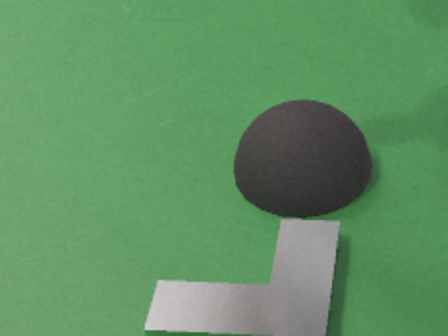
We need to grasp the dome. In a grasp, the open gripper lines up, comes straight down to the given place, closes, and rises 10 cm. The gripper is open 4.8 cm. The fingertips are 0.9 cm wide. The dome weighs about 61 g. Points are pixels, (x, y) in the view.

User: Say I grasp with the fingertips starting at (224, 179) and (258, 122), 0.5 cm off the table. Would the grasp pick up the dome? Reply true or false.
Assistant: false
